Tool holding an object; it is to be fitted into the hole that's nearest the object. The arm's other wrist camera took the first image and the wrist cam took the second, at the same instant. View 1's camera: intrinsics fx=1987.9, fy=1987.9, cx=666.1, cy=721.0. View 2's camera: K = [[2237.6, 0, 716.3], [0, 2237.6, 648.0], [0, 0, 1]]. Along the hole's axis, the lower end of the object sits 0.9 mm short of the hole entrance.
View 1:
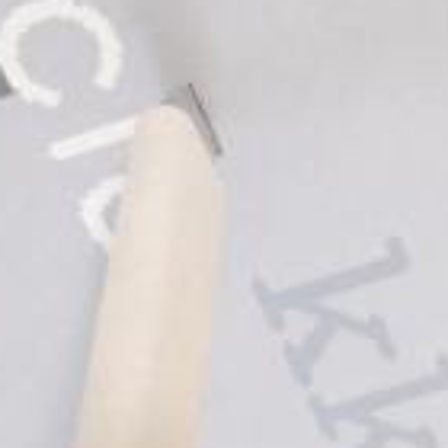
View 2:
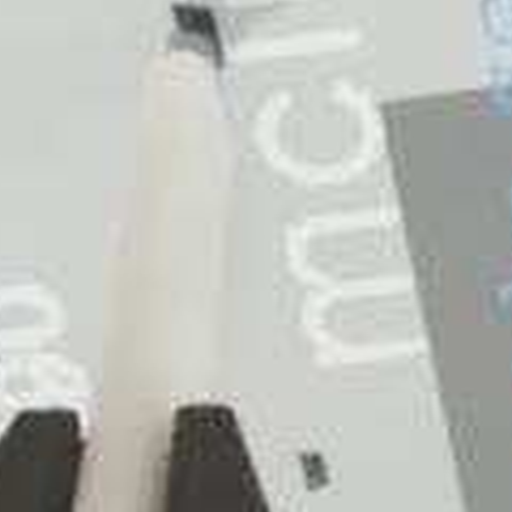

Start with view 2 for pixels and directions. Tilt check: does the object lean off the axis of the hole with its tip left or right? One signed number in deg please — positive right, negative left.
0
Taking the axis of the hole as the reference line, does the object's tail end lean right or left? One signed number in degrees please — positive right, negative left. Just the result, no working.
0
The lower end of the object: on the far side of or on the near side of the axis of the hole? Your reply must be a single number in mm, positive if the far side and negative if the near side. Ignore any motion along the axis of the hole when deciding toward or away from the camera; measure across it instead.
1
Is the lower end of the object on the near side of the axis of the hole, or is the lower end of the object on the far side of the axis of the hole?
far side
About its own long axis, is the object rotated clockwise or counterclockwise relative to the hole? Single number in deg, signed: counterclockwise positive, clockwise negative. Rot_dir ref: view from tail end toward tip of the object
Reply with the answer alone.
0
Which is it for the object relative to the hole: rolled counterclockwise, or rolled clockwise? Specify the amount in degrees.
0 degrees
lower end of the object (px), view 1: (187, 117)
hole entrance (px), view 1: (189, 125)
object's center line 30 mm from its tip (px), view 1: (144, 411)
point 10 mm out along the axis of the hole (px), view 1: (178, 207)
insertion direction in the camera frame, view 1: [-0.11, -0.66, 0.74]
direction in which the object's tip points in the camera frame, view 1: [-0.11, -0.67, 0.73]
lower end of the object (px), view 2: (197, 63)
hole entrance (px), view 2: (200, 40)
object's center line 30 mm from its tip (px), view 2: (154, 387)
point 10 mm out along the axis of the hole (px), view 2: (187, 132)
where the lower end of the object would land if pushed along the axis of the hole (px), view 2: (198, 55)
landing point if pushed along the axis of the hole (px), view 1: (188, 110)
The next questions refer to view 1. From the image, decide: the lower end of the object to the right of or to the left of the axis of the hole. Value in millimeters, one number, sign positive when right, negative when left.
0
